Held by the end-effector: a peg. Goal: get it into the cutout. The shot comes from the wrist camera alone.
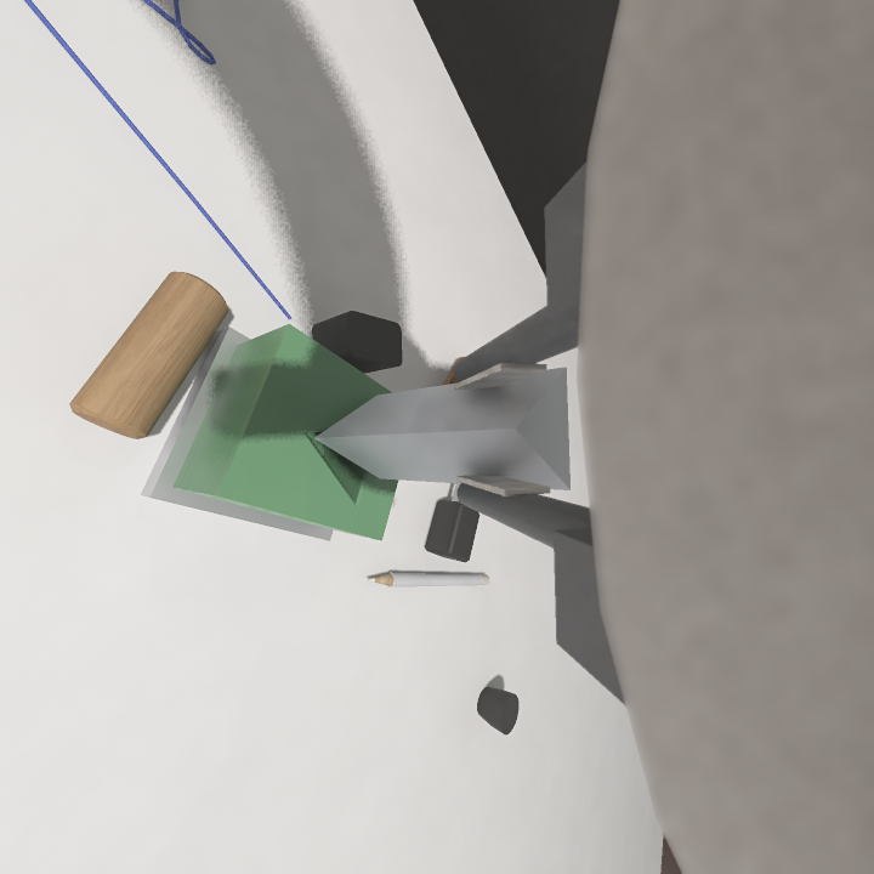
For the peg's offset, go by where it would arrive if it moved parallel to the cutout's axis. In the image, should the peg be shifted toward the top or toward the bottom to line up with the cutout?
Toward the bottom

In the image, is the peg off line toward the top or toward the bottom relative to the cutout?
Toward the top

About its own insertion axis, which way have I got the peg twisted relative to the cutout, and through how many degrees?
Counterclockwise, through 23 degrees.

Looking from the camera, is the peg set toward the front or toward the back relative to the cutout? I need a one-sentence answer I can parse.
It is set toward the back.

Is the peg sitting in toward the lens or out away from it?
out

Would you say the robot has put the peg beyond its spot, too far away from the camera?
Yes
